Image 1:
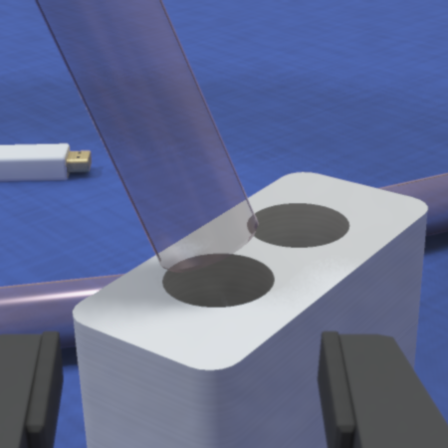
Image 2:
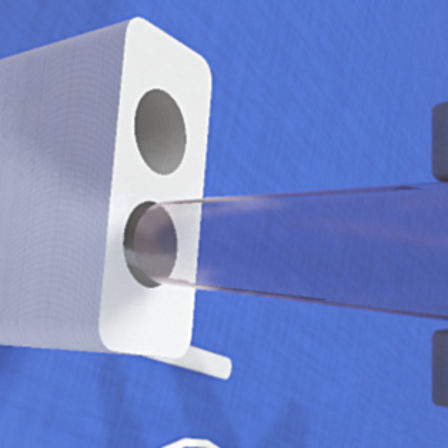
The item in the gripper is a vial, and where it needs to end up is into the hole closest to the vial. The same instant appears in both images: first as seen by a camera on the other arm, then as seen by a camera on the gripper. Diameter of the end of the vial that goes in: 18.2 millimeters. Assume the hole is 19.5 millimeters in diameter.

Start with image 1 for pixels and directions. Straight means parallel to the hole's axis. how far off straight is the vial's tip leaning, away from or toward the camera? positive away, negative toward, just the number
-8°

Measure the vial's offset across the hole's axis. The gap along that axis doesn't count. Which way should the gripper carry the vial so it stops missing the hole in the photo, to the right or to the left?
It should carry it to the right.

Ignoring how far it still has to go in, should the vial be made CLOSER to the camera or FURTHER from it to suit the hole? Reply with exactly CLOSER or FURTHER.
CLOSER

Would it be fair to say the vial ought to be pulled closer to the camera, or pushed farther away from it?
pulled

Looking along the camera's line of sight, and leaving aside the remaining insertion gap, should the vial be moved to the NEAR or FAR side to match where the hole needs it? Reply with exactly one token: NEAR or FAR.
NEAR

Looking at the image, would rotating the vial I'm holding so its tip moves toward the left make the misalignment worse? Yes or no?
No

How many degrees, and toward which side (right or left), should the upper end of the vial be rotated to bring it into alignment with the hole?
22° to the right
